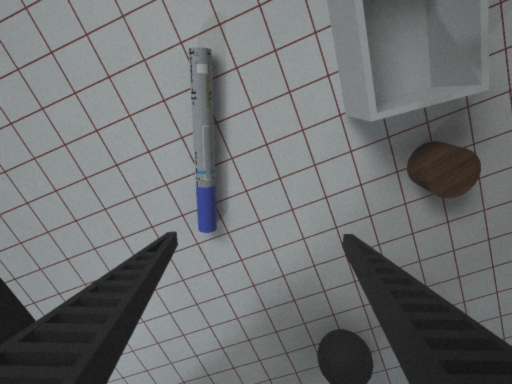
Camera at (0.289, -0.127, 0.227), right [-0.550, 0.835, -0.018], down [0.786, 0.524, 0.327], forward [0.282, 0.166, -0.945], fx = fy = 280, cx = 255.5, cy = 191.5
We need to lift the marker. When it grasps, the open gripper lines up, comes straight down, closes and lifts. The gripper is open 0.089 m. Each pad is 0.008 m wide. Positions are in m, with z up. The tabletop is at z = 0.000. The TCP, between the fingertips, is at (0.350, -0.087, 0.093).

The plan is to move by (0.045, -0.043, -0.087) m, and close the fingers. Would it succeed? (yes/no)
yes

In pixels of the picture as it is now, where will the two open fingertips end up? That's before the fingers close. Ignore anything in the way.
(137, 202) and (241, 204)

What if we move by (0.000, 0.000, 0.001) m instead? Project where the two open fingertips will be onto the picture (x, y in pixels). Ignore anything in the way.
(176, 239) and (343, 241)

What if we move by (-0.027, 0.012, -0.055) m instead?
(232, 181) and (359, 182)

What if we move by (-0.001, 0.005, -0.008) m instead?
(189, 233) and (346, 235)

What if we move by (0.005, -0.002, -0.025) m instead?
(181, 223) and (323, 225)

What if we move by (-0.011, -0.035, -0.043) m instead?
(156, 167) and (292, 168)

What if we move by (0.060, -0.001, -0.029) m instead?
(146, 280) and (274, 282)

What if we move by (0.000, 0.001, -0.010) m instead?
(183, 231) and (339, 233)

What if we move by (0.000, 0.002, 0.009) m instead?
(175, 248) and (350, 251)
